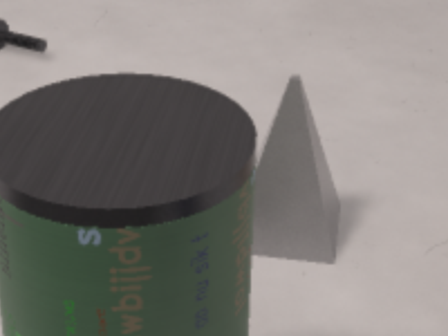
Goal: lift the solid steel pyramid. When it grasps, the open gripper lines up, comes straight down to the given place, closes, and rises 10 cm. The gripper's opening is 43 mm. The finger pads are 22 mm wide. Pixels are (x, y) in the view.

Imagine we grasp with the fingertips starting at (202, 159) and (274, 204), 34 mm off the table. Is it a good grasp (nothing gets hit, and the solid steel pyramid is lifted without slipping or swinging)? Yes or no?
No
